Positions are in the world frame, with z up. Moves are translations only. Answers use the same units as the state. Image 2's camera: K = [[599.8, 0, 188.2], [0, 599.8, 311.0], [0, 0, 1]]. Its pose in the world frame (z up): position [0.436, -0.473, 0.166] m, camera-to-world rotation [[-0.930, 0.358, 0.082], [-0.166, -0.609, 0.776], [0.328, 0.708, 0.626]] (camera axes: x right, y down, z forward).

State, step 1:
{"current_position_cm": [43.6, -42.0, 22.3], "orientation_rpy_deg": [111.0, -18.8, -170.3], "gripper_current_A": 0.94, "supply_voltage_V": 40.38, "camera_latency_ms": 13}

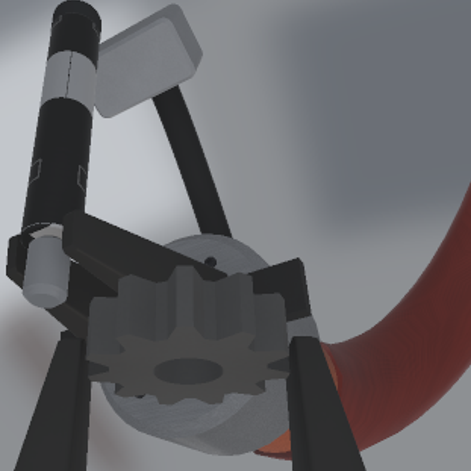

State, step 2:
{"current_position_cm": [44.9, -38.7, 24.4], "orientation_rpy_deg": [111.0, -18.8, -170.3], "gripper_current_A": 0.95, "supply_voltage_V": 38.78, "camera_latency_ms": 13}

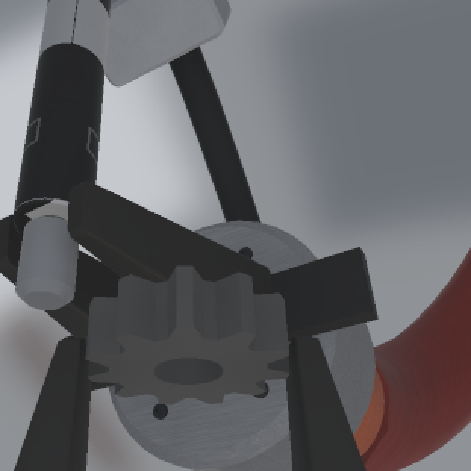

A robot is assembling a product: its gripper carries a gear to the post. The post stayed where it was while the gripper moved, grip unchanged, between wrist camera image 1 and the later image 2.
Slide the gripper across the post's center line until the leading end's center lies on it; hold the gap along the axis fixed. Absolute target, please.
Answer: [47.8, -38.1, 23.7]
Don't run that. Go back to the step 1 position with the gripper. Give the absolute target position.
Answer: [43.6, -42.0, 22.3]
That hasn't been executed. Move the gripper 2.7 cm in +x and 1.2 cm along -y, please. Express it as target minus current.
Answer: [2.7, -1.2, 0.0]
